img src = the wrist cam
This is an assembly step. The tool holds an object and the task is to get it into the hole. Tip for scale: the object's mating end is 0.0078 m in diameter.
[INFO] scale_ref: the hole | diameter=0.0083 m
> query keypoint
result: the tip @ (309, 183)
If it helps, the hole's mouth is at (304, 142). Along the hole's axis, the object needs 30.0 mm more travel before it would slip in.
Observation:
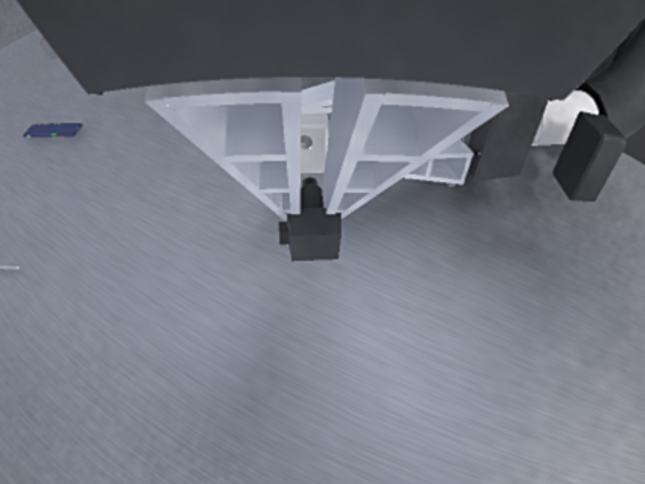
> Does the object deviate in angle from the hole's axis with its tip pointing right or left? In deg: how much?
1° left

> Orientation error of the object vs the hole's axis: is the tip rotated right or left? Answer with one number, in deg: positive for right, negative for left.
-1

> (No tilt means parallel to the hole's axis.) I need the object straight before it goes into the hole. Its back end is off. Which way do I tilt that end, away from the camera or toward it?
Toward the camera.

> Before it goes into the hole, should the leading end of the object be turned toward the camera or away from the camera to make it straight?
away
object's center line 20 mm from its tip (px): (312, 216)
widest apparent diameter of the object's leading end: 18 px
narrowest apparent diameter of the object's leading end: 13 px
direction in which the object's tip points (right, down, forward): [-0.06, -0.76, 0.65]
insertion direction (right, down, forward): [-0.04, -0.74, 0.68]
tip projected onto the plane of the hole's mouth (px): (307, 145)
